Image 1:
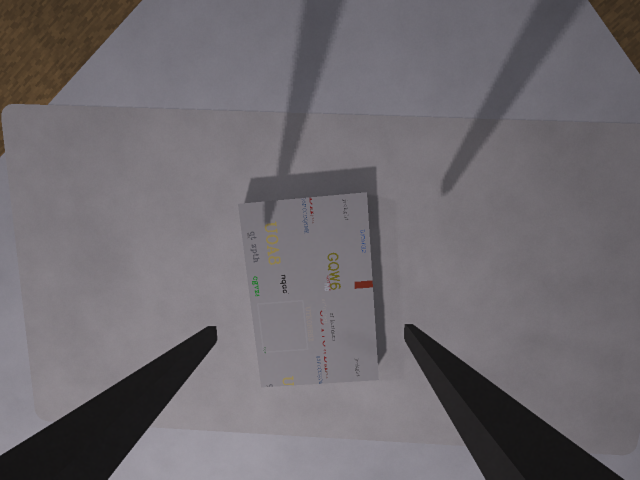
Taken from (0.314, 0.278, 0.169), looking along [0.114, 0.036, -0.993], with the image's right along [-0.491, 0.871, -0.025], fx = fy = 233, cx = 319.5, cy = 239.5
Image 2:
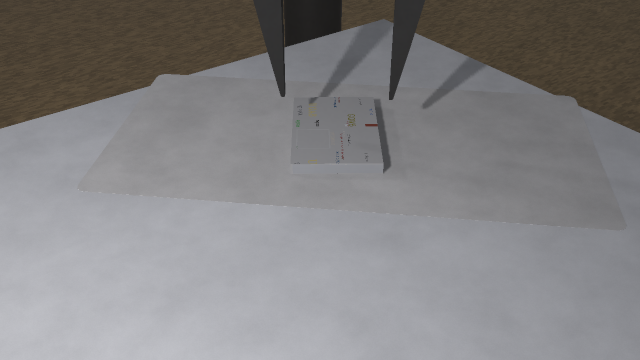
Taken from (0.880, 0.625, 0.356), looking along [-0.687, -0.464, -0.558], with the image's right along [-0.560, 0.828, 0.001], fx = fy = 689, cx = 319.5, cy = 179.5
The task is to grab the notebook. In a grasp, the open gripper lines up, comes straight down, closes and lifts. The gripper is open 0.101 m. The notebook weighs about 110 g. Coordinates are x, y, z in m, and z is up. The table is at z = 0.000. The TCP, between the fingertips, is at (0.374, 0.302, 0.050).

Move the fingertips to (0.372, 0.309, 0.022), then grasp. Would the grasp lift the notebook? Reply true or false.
false

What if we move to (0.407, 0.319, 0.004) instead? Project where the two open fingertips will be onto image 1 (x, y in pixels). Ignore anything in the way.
(245, 347) and (379, 346)

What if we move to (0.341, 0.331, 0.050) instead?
(291, 308) and (484, 305)

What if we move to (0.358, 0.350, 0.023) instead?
(311, 326) and (467, 324)

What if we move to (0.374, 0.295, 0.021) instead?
(227, 305) and (380, 303)

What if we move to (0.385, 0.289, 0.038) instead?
(198, 326) and (368, 324)

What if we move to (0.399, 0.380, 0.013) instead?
(320, 386) and (462, 386)

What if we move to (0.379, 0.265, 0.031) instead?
(174, 294) and (336, 292)
